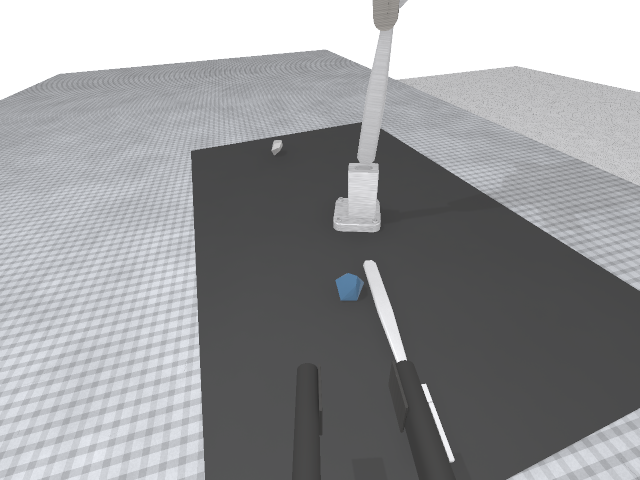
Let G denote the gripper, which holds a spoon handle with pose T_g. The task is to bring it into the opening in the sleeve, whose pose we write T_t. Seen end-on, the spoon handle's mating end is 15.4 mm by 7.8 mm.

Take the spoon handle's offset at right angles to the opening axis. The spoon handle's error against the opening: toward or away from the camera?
Toward

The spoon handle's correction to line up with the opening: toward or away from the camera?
Away

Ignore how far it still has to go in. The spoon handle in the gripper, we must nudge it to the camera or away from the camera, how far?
Away from the camera, 5.0 mm.

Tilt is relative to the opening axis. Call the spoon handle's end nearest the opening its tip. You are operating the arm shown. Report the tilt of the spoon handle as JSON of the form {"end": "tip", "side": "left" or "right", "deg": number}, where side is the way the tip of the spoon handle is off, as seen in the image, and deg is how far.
{"end": "tip", "side": "left", "deg": 6}

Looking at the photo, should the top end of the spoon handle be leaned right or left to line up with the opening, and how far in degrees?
Left, 6°

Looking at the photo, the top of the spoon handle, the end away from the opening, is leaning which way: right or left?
right
